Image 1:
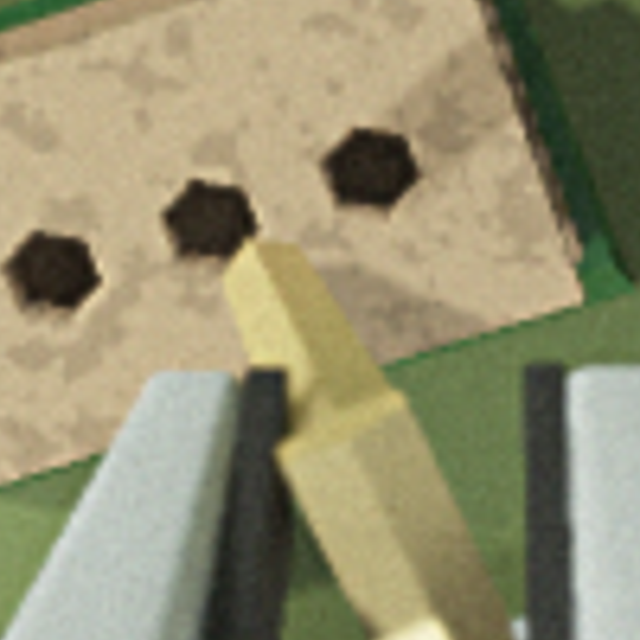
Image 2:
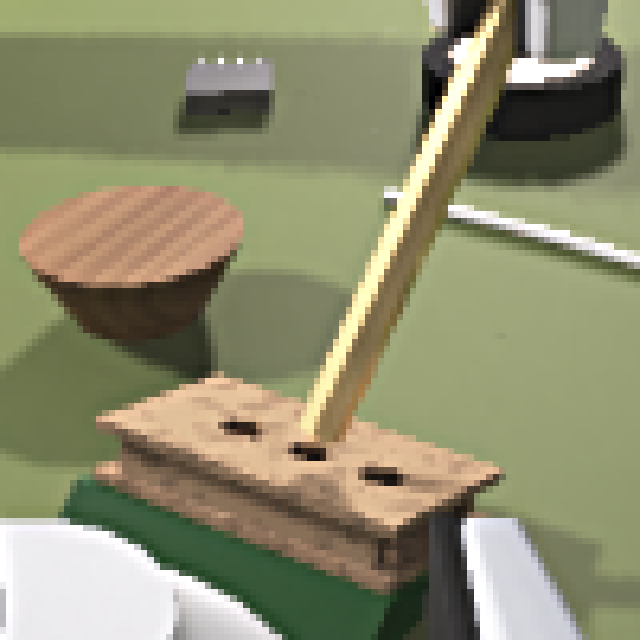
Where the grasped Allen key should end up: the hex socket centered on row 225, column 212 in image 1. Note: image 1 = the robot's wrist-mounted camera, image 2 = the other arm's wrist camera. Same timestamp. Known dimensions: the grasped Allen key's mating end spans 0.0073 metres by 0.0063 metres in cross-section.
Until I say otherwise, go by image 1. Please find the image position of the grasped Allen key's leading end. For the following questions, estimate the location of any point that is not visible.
(269, 281)

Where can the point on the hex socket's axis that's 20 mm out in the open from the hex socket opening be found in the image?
(179, 329)

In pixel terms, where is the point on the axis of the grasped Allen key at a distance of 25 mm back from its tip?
(293, 329)

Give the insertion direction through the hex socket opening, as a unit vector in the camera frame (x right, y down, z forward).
[0.02, -0.31, 0.95]

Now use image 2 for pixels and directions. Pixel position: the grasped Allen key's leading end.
(319, 435)

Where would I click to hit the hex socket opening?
(312, 451)

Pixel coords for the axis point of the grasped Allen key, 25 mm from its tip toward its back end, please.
(385, 289)

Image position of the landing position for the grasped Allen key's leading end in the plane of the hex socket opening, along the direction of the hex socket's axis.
(316, 464)

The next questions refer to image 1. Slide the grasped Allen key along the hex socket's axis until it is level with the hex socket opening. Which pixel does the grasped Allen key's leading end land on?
(275, 257)

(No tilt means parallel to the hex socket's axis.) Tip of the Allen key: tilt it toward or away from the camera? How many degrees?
Toward, 17°

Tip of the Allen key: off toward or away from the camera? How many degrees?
Away, 17°

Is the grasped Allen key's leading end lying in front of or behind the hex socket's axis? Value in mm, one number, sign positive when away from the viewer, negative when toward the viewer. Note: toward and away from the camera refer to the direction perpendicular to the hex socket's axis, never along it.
1.2

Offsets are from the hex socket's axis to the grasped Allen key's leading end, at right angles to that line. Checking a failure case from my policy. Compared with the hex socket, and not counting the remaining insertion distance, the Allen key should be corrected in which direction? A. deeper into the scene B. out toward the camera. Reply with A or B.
B

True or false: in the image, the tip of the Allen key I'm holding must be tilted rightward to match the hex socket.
True

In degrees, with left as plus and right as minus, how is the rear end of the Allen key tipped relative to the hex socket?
-5°

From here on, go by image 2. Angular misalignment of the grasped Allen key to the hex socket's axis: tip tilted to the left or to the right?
Left

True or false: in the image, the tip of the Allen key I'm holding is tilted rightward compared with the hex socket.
False
